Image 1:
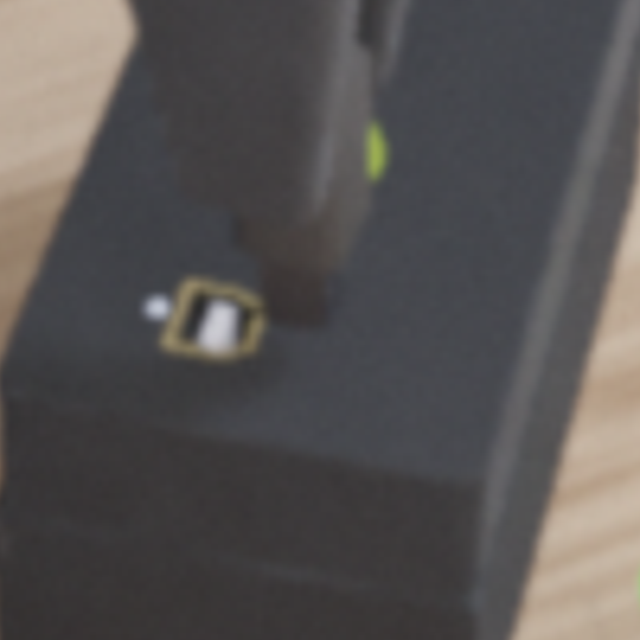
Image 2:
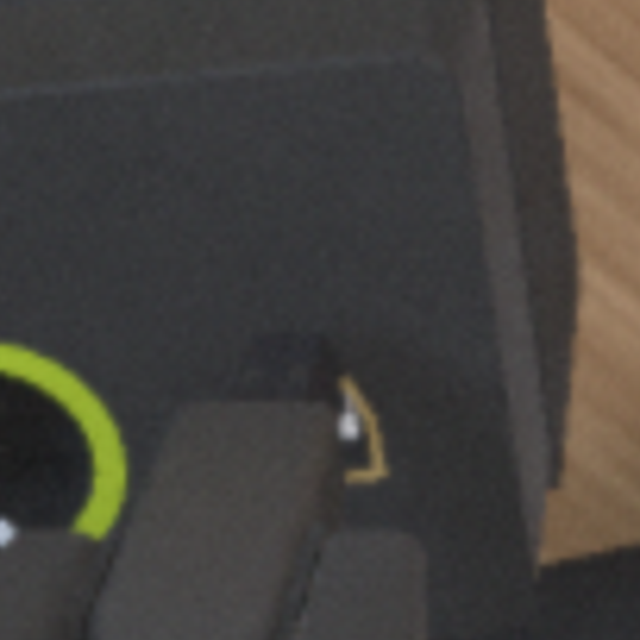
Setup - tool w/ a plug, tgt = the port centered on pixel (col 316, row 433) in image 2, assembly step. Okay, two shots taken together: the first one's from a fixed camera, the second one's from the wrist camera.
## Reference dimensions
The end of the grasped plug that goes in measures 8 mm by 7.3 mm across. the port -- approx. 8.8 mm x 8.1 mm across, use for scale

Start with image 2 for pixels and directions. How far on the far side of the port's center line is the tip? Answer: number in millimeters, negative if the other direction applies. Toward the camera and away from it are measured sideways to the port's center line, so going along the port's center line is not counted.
-9.4
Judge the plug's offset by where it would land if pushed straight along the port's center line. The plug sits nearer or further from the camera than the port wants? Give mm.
Nearer, 9.4 mm.
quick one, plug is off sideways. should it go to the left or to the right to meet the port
to the right
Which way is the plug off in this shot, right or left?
It's off to the left.
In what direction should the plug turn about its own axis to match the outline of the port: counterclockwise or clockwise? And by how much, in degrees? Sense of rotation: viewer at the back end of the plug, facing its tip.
6.0° counterclockwise
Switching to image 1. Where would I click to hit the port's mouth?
[216, 321]
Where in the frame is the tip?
[303, 305]
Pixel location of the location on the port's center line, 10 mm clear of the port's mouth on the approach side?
[217, 258]
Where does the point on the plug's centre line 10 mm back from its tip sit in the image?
[302, 240]
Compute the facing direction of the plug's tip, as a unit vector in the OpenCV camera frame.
[0.03, 0.72, 0.70]
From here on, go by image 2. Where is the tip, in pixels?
[292, 370]
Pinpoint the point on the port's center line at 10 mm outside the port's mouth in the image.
[293, 509]
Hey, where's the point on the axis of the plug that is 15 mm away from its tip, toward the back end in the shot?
[253, 493]
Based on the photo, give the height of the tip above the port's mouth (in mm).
6.0
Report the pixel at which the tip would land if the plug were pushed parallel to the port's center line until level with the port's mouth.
[307, 329]
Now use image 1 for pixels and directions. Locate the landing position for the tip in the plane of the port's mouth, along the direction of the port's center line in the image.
[302, 343]
